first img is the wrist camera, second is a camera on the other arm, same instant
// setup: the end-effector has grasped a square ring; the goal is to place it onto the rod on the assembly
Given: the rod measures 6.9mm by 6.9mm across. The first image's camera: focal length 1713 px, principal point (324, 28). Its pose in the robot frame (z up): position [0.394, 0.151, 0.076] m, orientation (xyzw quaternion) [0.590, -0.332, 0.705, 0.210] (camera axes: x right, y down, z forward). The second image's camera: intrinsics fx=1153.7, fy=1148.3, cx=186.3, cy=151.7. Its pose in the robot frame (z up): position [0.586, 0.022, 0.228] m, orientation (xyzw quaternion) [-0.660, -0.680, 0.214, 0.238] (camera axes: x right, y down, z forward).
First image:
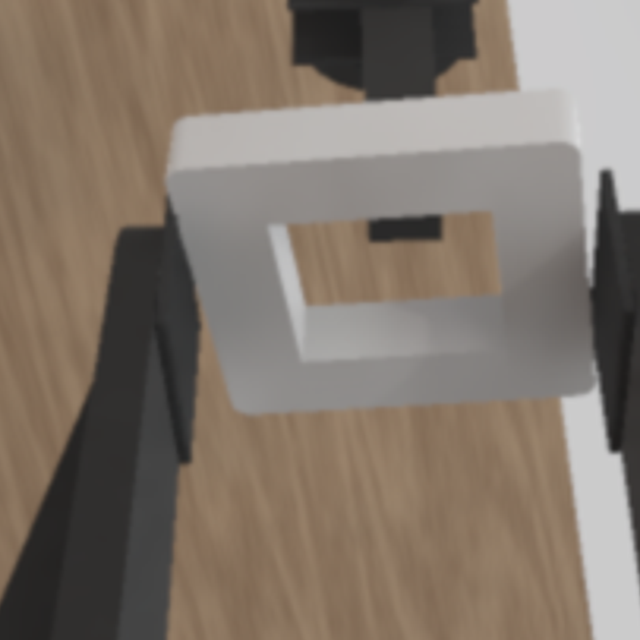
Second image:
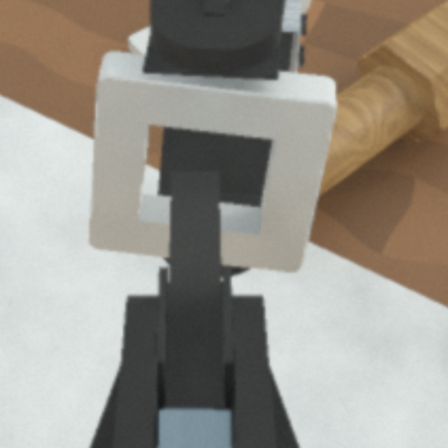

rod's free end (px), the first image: (405, 218)
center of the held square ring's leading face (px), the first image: (392, 234)
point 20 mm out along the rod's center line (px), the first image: (413, 411)
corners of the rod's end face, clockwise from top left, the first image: (365, 196), (443, 193), (443, 240), (368, 242)
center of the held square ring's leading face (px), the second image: (205, 181)
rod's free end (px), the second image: (195, 188)
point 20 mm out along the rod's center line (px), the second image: (195, 103)
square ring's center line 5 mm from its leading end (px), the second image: (207, 160)
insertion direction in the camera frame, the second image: [-0.01, 0.65, -0.76]
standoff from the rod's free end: 3 mm
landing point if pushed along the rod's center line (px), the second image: (205, 194)
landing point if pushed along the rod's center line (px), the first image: (391, 208)

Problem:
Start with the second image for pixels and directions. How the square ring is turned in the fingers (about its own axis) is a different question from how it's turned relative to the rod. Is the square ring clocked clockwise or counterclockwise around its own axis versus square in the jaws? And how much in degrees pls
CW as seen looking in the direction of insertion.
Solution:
5° counterclockwise

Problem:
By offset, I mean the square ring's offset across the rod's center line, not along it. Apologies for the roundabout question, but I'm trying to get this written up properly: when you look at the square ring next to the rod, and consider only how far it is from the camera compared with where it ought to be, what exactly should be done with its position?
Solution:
Move it closer to the camera

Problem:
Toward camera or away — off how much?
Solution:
1 mm away from the camera.

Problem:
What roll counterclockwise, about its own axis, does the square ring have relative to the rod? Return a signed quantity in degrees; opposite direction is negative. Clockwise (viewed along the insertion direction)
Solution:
5

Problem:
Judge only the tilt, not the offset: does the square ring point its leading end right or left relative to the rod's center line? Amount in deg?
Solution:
4° left

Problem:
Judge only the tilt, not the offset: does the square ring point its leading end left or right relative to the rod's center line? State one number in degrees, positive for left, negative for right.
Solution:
4

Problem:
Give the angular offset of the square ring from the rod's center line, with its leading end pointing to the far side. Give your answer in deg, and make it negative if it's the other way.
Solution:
-2

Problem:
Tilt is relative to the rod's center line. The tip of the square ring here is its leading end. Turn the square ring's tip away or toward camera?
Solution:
away

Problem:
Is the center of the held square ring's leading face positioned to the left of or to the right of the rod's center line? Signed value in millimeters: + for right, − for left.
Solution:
1

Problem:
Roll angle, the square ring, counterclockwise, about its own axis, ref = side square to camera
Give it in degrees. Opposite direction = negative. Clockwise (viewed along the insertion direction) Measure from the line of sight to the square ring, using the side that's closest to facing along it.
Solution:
2

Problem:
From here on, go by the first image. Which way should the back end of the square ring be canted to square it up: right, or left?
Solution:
It should be canted right.

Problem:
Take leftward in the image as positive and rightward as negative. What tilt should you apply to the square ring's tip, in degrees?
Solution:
2°

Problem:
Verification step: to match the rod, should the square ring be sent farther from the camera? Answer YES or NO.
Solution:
YES

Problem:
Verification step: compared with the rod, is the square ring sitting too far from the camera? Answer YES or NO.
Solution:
NO
